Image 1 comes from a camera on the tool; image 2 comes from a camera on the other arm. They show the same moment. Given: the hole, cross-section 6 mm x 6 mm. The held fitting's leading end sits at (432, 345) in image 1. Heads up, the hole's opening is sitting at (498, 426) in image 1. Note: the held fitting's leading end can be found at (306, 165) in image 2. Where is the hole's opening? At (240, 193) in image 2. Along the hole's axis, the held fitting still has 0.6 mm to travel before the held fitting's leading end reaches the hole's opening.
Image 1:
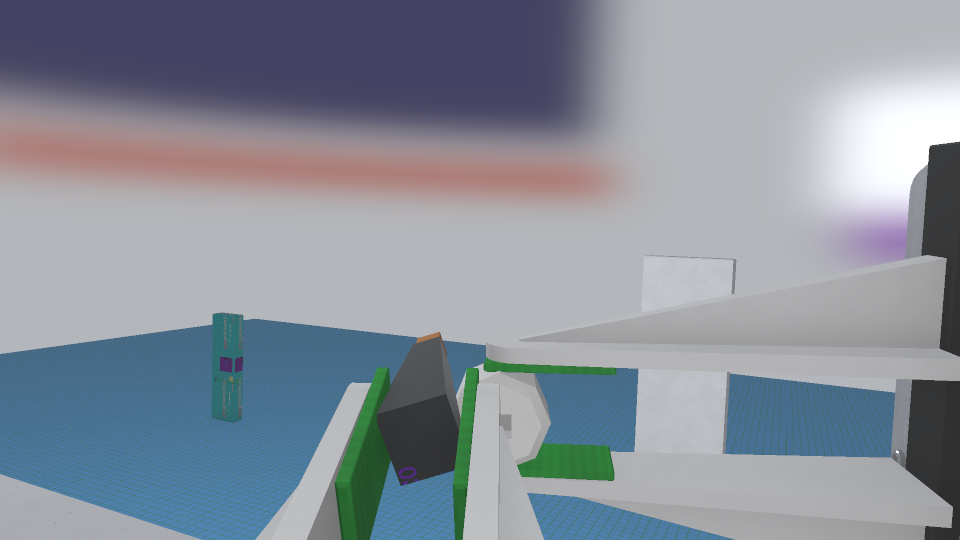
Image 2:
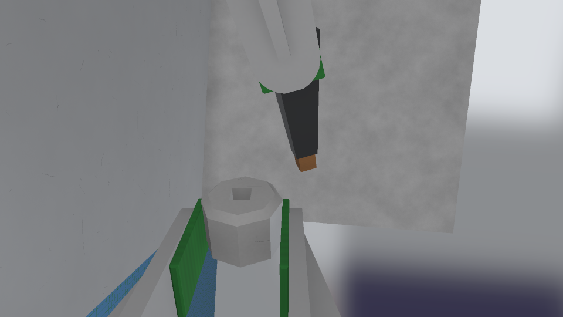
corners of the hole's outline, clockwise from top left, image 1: (485, 414), (511, 414), (511, 439), (485, 438)
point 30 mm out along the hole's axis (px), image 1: (496, 484)
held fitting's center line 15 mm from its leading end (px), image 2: (300, 125)
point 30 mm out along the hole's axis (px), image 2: (233, 95)
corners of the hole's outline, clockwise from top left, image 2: (232, 188), (251, 188), (250, 199), (229, 199)
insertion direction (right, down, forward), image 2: [0.01, 0.87, 0.48]
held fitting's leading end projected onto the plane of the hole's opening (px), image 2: (306, 167)
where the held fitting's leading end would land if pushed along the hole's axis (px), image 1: (432, 344)

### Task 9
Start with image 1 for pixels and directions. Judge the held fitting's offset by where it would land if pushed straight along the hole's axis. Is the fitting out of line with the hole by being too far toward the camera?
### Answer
Yes

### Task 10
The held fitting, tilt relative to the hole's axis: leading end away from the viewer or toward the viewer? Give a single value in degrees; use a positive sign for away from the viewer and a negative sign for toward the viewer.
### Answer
-7

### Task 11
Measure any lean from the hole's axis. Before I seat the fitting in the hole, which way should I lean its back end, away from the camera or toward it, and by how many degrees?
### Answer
Toward the camera, by 7 degrees.

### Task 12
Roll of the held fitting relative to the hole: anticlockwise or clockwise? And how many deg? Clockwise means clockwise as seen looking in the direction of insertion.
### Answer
anticlockwise, 16°

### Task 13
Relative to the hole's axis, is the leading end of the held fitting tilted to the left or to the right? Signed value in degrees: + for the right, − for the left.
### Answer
-6

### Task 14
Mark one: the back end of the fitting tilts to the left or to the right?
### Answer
right

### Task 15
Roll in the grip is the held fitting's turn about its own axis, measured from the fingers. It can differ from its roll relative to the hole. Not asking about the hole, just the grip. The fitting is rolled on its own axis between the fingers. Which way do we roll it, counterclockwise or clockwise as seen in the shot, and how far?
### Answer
Clockwise, 16°

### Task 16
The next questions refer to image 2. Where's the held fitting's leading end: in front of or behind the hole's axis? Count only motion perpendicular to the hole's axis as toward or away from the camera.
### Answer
behind

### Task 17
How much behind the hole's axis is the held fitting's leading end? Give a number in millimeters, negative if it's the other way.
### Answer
14.2
